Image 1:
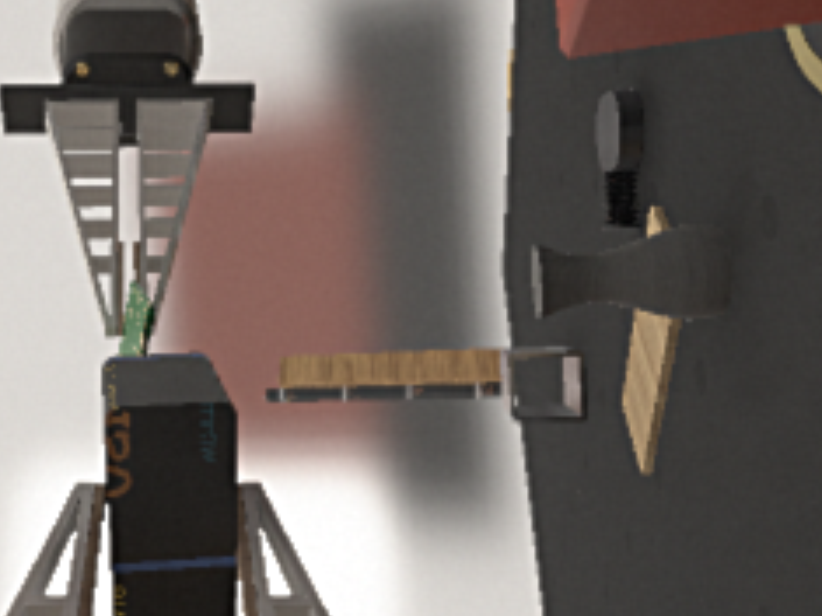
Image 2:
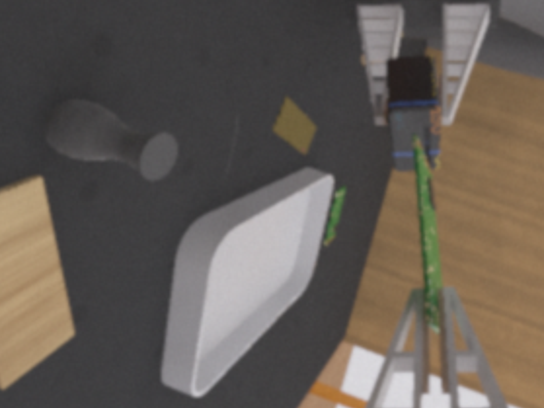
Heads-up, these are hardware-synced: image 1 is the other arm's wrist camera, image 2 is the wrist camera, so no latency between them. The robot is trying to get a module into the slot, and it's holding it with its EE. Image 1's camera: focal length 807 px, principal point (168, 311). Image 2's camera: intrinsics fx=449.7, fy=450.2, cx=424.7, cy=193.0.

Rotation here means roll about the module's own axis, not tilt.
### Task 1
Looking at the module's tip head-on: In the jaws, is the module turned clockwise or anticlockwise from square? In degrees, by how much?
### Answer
11° clockwise
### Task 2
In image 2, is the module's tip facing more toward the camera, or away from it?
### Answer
Away
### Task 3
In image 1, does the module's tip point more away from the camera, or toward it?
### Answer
Toward
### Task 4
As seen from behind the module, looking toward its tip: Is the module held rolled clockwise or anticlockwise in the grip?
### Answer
Anticlockwise
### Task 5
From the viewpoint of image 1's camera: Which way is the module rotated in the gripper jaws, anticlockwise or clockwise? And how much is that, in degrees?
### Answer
11° clockwise
